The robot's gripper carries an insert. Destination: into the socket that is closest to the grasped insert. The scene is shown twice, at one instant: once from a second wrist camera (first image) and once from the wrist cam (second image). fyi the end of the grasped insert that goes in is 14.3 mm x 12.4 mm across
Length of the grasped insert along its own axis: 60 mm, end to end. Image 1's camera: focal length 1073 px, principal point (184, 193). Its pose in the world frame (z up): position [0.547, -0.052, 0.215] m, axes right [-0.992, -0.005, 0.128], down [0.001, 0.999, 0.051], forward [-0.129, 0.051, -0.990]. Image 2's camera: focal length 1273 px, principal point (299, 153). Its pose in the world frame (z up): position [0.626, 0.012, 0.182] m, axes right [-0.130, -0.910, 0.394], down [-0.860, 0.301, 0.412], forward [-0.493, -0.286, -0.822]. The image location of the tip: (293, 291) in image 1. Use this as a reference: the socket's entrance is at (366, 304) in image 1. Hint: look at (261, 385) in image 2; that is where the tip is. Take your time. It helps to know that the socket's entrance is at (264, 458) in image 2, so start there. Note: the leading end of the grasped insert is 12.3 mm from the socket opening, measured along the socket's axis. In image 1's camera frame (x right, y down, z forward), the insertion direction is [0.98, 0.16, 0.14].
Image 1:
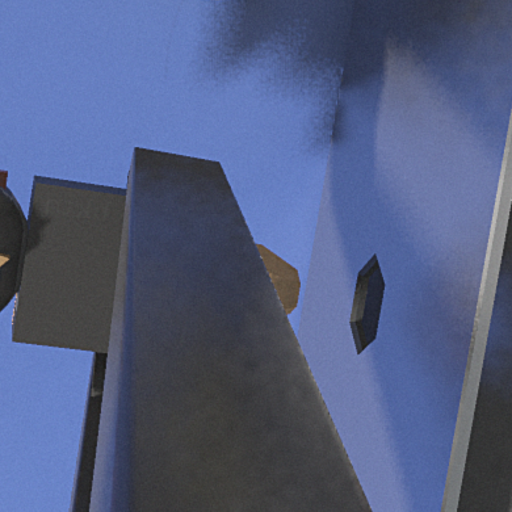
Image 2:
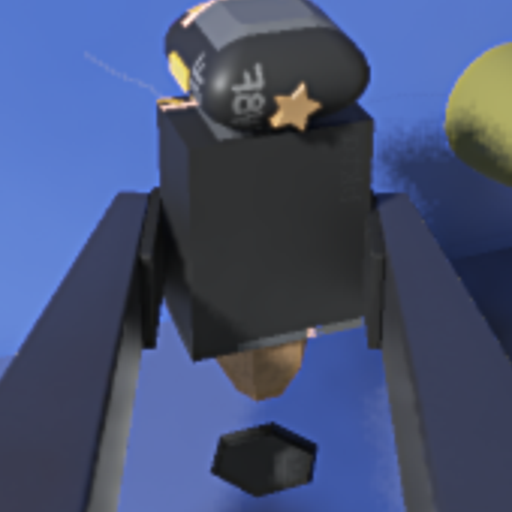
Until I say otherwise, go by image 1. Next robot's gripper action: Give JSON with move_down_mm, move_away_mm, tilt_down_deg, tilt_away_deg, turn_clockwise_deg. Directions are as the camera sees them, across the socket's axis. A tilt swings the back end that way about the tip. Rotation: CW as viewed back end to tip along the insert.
{"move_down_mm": 0.2, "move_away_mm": -1.7, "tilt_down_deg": -1, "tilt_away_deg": 2, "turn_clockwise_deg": -2}
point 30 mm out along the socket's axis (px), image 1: (191, 277)
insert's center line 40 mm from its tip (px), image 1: (56, 259)
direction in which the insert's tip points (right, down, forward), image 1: [0.97, 0.14, 0.17]
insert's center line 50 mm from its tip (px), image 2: (264, 77)
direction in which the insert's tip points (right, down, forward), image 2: [-0.02, 0.88, 0.48]
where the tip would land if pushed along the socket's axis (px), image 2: (261, 451)
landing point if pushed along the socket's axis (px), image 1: (363, 302)
